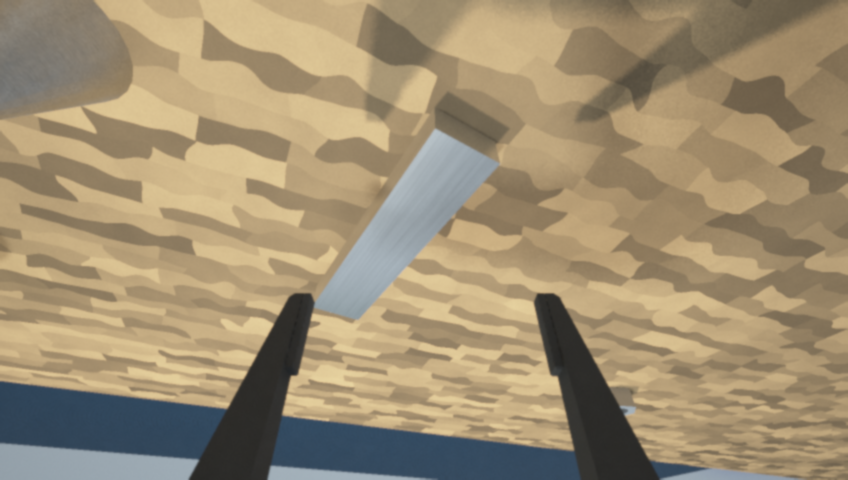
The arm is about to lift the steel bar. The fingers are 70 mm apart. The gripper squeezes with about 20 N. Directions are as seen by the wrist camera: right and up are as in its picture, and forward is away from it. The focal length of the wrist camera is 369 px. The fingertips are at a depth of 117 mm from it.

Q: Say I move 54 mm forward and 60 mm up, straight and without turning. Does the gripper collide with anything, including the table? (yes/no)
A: yes
